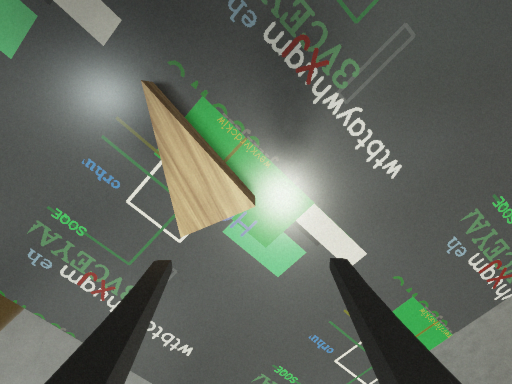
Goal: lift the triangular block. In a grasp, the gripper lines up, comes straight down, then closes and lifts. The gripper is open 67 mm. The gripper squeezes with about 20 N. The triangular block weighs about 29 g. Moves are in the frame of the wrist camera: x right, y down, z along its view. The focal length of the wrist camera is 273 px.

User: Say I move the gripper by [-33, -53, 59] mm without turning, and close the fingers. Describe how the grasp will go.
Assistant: It's held firmly, and lifts cleanly.
